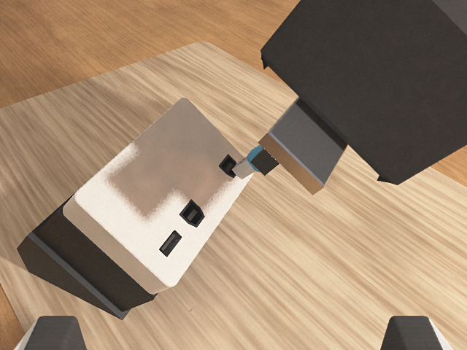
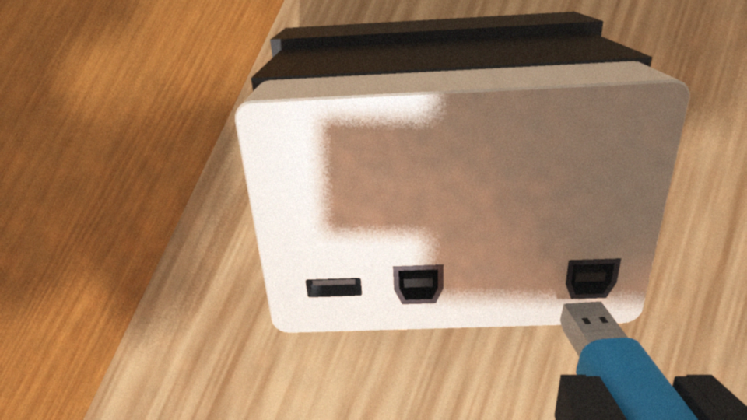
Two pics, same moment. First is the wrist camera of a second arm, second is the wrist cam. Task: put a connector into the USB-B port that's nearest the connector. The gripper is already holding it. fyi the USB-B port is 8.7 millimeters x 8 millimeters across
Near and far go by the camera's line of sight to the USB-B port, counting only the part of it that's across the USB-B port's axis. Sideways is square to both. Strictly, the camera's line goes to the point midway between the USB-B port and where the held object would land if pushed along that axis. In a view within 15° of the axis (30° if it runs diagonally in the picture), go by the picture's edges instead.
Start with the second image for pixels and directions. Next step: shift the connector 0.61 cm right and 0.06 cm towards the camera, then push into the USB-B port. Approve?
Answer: No. Swing the connector's tail end 4.4° left and 6.2° towards the camera, pivoting on its tip. Twist it 3.3° counterclockwise, as seen from its tail end. Then make that move, and slide it straight in.
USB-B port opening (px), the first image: (230, 166)
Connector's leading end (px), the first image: (239, 171)
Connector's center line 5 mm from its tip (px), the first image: (246, 167)
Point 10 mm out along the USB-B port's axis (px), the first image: (241, 158)
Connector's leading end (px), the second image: (578, 315)
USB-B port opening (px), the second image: (591, 279)
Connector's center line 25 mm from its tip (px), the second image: (644, 415)
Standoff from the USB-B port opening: 0.78 cm
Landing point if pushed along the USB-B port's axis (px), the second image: (566, 293)
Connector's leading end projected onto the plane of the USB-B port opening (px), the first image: (230, 177)
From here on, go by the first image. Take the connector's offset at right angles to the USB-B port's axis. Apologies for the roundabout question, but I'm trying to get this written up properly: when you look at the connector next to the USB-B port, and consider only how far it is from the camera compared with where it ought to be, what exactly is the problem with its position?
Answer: It's too close to the camera
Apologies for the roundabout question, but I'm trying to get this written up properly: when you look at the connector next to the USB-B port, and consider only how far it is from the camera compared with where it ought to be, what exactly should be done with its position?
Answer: Move it farther from the camera
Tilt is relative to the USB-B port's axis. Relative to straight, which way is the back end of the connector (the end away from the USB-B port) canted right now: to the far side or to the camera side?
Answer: Far side
